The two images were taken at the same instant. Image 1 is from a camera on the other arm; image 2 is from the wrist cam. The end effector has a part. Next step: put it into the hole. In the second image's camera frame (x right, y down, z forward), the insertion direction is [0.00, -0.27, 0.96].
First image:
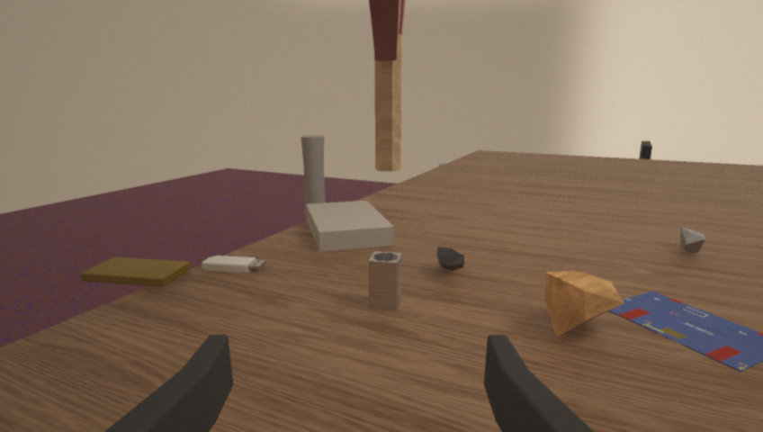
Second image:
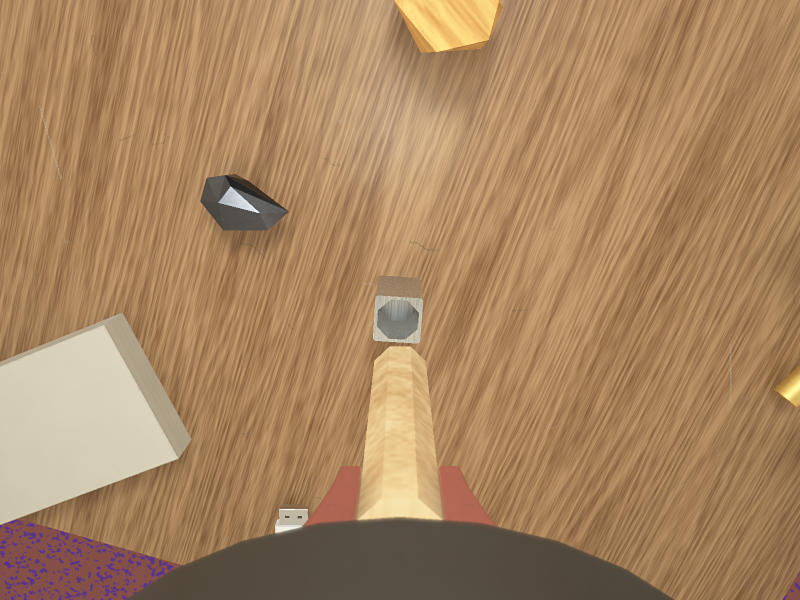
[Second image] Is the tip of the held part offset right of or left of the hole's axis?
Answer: right
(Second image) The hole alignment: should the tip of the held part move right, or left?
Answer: left
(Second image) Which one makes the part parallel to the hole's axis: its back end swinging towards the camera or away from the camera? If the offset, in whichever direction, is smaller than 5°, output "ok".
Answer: ok
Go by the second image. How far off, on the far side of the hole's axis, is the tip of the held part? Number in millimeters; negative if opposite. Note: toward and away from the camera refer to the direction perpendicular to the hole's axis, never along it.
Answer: -2
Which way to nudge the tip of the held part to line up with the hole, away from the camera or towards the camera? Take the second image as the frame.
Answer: away
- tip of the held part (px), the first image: (388, 169)
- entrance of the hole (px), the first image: (385, 256)
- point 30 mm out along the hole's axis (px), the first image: (385, 212)
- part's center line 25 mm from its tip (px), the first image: (388, 128)
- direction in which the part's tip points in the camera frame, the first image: [0.01, 0.96, 0.26]
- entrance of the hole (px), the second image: (397, 319)
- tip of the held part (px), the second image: (399, 370)
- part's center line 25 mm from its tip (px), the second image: (399, 406)
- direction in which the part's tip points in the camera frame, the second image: [0.00, -0.27, 0.96]
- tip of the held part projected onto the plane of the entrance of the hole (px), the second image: (399, 314)
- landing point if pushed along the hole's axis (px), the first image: (388, 257)
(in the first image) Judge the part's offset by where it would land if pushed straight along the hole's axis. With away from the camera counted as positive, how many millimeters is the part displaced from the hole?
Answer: -1 mm
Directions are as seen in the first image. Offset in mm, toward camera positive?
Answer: 1 mm
